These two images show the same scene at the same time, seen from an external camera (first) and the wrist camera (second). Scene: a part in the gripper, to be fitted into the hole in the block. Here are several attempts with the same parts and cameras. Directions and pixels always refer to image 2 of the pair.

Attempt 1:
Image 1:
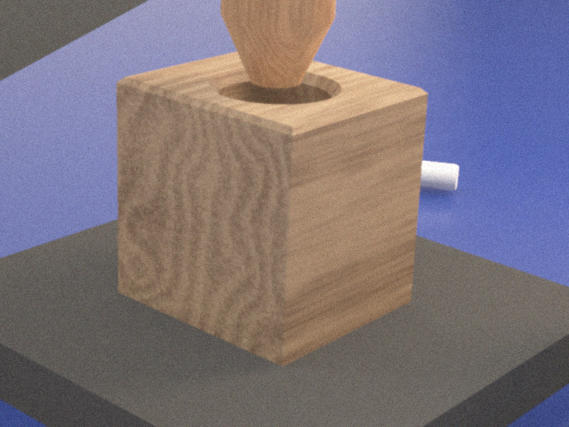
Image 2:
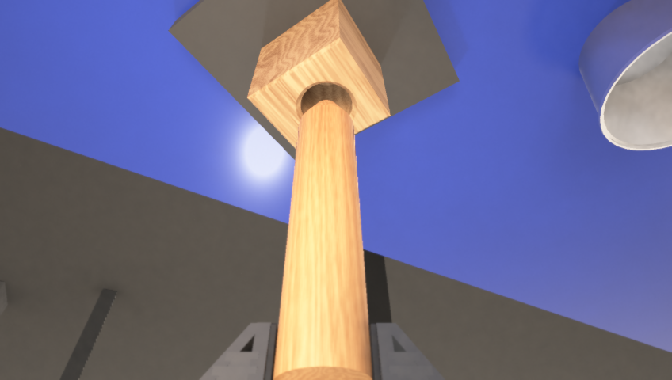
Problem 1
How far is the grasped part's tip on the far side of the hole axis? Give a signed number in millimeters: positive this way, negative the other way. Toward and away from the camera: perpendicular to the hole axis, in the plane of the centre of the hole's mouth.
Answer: 0.0
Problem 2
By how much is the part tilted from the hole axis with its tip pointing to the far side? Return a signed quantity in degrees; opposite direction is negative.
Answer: 0
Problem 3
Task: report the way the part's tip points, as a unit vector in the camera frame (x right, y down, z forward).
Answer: [-0.01, -0.72, 0.70]
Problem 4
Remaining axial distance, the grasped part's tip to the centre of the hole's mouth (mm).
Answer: 0.9 mm

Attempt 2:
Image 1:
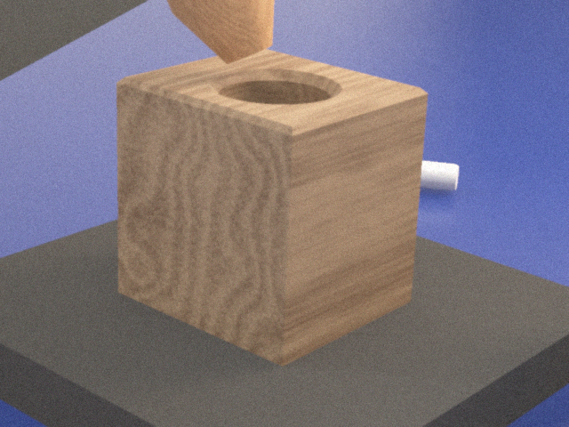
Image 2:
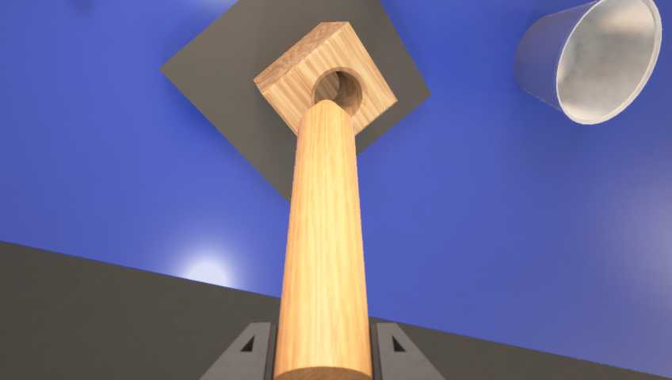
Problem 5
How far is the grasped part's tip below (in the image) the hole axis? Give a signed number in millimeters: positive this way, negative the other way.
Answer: 4.0
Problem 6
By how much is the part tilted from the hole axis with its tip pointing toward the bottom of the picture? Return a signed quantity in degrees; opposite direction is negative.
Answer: -22
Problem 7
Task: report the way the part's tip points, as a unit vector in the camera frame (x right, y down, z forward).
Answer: [-0.01, -0.72, 0.70]
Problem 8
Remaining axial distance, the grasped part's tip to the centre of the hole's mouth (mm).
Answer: 4.6 mm

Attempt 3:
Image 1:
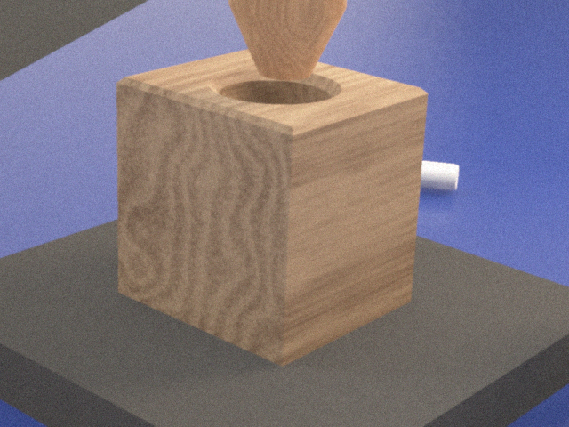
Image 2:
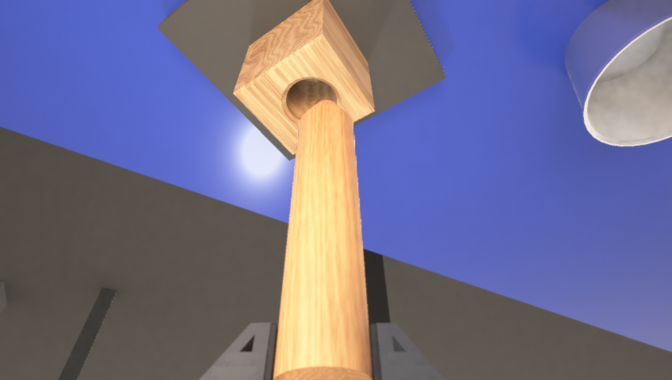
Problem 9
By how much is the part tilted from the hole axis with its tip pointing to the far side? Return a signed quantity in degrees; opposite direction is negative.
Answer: 0
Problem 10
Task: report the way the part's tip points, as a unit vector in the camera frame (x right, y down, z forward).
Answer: [-0.01, -0.72, 0.70]
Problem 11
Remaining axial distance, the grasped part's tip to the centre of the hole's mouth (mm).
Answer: 4.4 mm

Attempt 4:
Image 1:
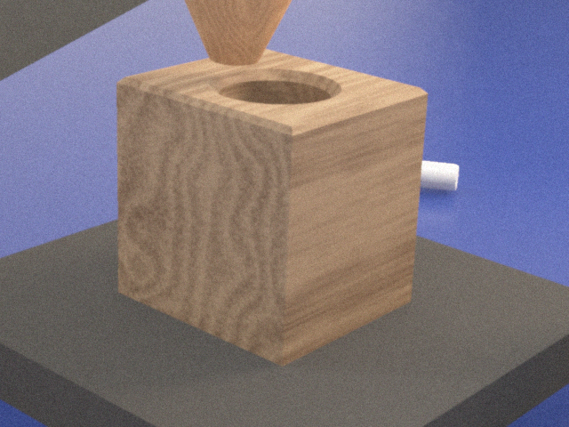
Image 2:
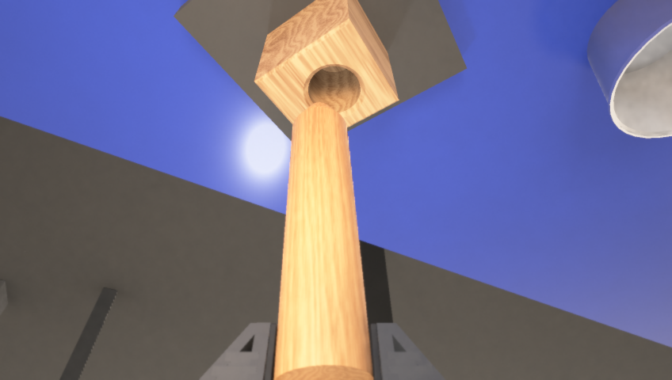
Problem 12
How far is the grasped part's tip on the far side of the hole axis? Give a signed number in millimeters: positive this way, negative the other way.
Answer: 7.2
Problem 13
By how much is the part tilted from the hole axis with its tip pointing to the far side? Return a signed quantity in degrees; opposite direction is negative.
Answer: 1
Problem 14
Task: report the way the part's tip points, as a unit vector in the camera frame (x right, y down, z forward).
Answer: [-0.04, -0.71, 0.70]
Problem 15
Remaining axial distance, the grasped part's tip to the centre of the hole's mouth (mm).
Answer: 4.1 mm

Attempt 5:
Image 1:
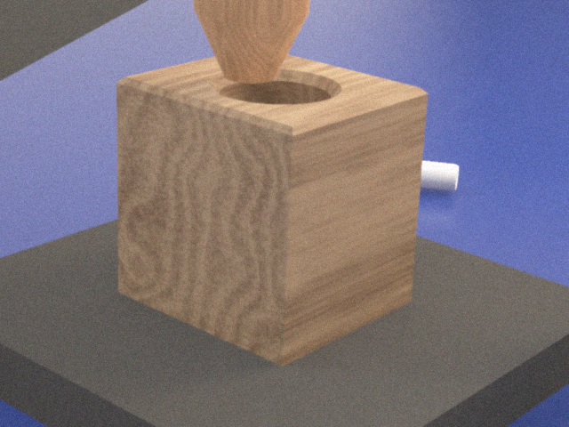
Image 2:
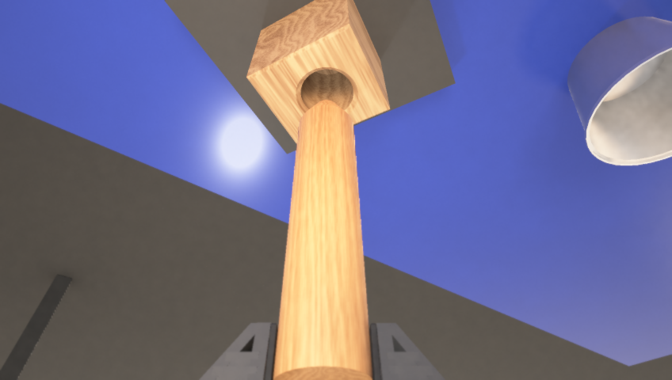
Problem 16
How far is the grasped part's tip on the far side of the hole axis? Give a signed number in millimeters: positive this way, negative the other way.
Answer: 5.5
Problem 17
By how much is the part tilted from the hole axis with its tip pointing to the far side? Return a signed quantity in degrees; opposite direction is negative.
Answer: 0
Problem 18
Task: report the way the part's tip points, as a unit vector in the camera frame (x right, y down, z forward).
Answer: [-0.01, -0.72, 0.70]
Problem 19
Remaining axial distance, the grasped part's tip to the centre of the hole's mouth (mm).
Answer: 2.2 mm
